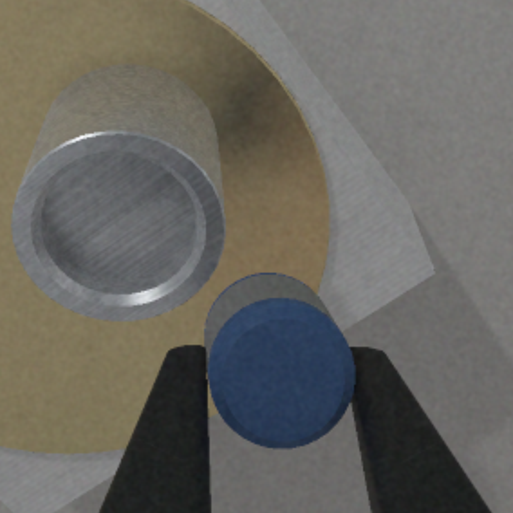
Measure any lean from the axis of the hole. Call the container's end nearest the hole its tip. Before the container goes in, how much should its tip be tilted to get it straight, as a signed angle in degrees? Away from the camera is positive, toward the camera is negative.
-18°

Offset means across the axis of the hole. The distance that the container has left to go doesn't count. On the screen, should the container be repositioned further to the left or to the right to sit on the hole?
It should be repositioned further to the left.

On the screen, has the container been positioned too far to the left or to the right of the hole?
It has been positioned too far to the right.

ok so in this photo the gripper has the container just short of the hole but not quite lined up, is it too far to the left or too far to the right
too far to the right

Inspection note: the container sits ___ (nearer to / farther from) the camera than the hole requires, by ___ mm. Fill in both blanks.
Farther from, 18.6 mm

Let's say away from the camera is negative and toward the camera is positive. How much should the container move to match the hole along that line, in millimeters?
+18.6 mm

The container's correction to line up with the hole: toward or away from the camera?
Toward
